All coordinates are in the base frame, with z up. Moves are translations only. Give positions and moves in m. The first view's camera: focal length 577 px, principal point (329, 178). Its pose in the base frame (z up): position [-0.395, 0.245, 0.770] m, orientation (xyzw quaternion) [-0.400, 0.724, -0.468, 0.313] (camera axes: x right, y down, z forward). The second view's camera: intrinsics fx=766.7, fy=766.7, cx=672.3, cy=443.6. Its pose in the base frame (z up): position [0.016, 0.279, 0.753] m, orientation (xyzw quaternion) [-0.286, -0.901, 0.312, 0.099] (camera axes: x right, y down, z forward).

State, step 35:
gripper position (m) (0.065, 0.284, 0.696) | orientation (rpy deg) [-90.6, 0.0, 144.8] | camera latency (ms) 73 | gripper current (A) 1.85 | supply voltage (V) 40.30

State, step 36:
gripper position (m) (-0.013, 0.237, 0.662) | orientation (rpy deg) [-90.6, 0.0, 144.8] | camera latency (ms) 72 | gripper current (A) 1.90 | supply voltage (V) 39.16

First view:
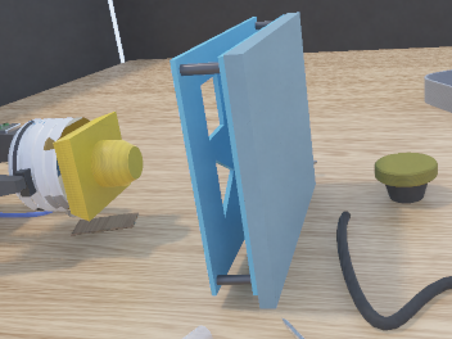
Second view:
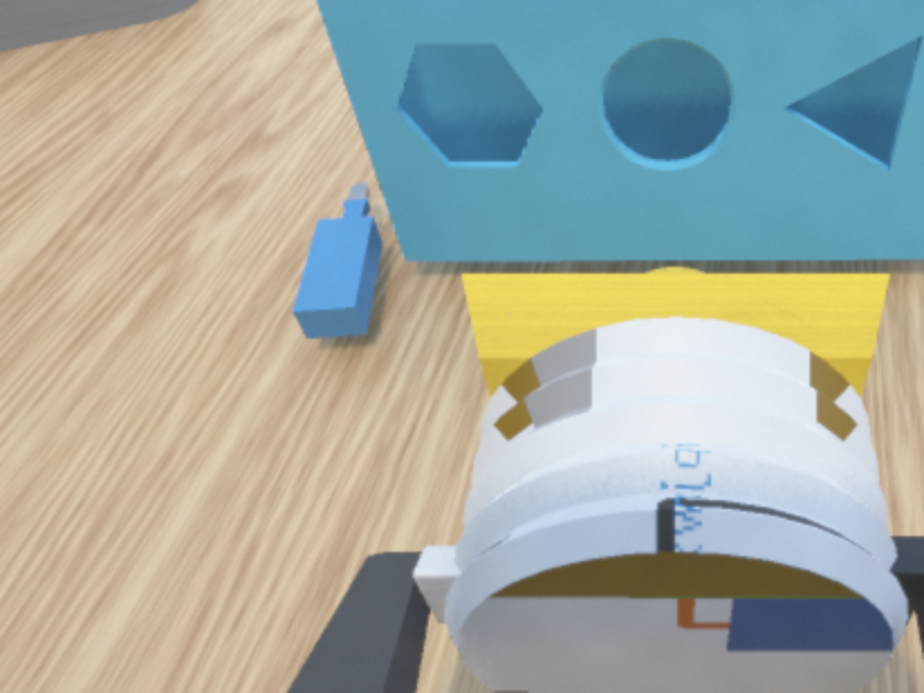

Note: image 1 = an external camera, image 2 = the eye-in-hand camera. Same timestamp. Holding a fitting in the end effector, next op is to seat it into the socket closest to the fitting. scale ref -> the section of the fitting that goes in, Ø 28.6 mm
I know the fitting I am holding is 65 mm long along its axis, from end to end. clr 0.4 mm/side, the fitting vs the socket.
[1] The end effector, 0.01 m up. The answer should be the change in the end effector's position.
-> (0.000, 0.000, 0.010)

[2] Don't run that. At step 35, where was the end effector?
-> (0.065, 0.284, 0.696)
